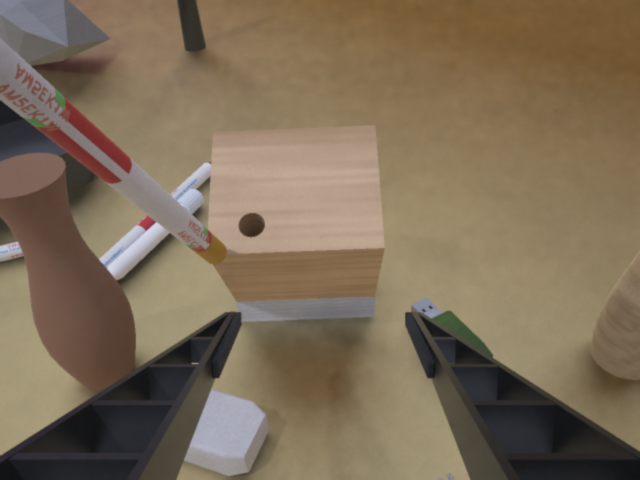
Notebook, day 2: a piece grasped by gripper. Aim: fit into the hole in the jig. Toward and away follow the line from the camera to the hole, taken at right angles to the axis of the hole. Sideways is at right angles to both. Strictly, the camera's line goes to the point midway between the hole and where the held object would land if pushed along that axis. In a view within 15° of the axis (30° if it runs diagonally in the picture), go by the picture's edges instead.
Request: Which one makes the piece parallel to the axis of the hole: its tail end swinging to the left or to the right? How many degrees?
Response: 10 deg right
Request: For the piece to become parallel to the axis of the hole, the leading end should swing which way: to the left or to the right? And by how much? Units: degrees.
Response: 10 deg left
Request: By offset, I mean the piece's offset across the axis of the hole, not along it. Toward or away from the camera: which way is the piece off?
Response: Toward the camera
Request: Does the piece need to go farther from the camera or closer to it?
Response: Farther from the camera, by 6.1 mm.
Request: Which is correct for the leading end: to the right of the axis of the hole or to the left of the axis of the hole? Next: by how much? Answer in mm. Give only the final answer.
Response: 14.2 mm left
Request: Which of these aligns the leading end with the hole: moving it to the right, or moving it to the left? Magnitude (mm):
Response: 14.2 mm right
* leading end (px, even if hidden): (216, 254)
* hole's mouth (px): (251, 224)
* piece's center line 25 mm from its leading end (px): (183, 225)
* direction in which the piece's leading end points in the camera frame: [0.20, 0.34, 0.92]
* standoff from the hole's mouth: 4.1 mm
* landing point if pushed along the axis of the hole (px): (219, 258)
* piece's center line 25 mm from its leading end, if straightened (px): (198, 222)
